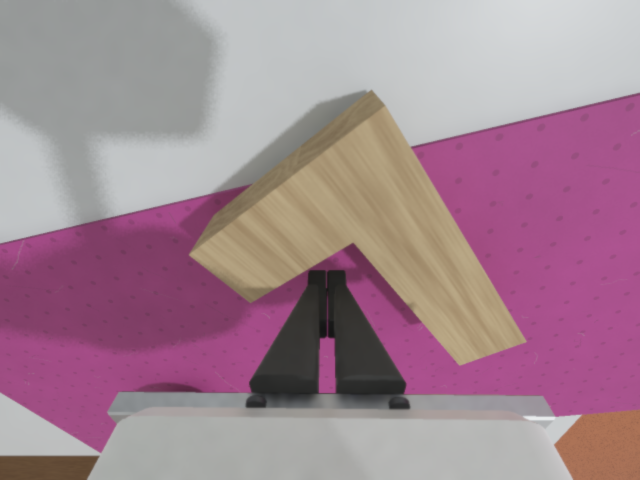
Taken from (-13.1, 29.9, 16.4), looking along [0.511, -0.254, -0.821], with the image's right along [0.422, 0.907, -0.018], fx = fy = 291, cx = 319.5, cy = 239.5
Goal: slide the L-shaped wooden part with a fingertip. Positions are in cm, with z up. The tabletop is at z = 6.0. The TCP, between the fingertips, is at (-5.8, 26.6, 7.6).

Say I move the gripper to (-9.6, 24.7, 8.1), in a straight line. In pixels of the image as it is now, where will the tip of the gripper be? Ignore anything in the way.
(231, 227)

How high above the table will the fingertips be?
2.1 cm

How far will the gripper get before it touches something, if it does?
About 0.6 cm

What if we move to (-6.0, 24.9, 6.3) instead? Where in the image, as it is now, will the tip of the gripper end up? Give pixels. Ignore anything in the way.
(291, 268)

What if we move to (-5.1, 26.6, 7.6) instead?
(333, 289)

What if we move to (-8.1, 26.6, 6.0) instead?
(303, 214)
